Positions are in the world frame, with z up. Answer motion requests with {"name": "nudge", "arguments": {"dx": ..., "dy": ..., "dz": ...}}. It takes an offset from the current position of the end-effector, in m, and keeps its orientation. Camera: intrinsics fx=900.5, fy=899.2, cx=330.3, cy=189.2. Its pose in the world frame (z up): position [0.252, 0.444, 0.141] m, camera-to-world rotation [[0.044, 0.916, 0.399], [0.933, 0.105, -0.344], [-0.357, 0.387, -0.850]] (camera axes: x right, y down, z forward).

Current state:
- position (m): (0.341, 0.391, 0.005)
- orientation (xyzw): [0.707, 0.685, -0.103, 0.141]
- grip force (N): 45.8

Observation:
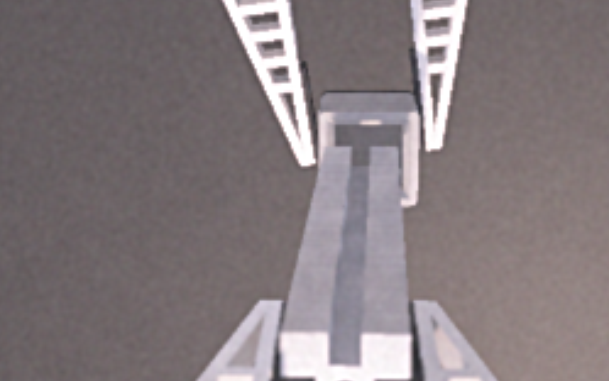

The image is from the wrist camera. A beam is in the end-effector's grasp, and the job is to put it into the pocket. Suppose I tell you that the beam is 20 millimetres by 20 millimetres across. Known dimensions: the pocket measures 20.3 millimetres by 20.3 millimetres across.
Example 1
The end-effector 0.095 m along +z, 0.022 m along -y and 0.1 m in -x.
{"name": "nudge", "arguments": {"dx": -0.100, "dy": -0.022, "dz": 0.095}}
